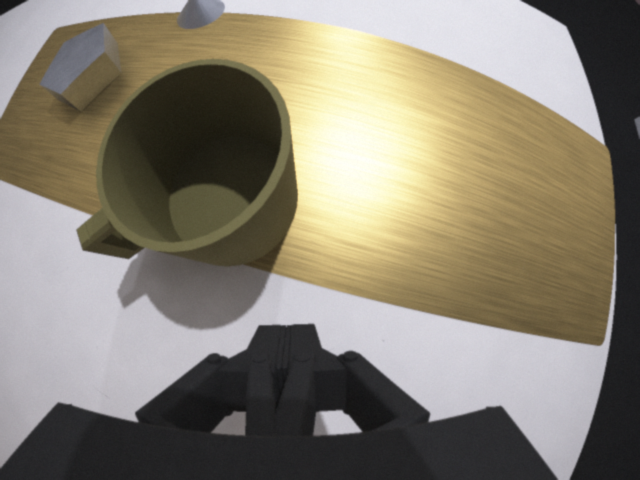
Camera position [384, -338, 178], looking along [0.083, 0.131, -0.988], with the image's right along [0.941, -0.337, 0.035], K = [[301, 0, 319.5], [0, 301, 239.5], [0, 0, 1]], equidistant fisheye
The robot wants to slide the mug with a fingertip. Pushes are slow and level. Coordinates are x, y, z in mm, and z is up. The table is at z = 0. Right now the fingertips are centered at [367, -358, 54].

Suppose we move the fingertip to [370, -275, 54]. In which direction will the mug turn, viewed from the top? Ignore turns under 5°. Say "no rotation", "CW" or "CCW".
CCW

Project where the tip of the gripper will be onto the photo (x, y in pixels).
[234, 162]

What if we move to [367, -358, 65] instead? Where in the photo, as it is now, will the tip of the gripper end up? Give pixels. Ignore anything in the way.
[286, 349]

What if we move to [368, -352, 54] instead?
[283, 328]
